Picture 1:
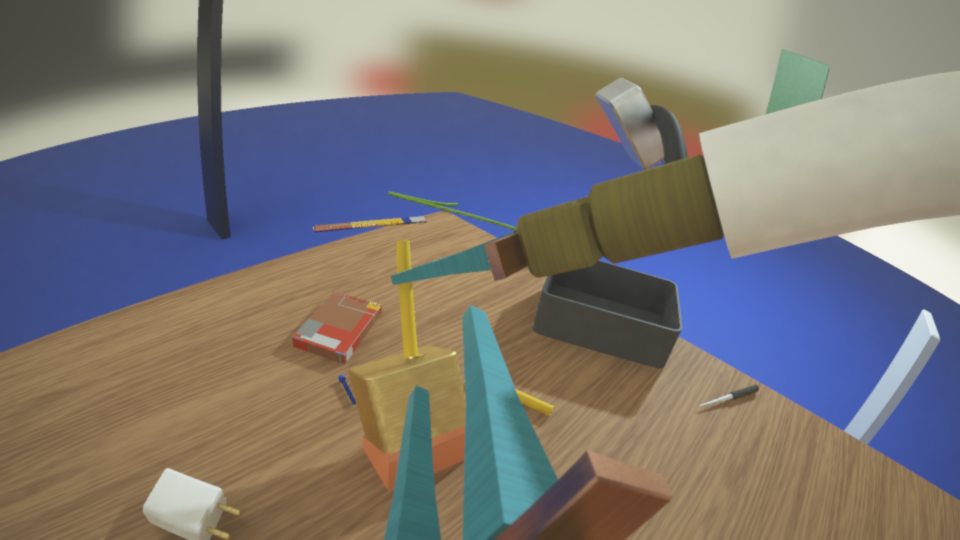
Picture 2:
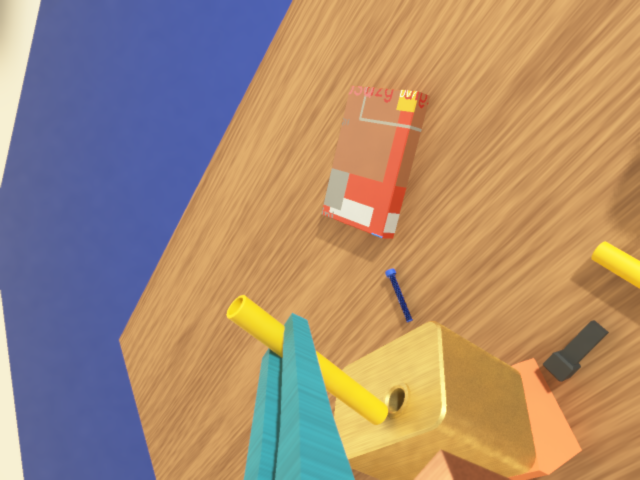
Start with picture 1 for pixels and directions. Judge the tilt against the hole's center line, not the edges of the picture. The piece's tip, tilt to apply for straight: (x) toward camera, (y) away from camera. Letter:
y
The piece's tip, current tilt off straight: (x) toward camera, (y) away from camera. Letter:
x
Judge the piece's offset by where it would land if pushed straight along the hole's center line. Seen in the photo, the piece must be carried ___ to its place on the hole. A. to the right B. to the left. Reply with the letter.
A
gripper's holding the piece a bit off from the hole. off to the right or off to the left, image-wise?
to the left
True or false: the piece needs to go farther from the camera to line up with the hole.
True
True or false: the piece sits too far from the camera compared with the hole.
False
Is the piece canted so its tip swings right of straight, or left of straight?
Left
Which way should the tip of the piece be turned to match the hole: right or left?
Right
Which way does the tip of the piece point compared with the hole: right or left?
Left
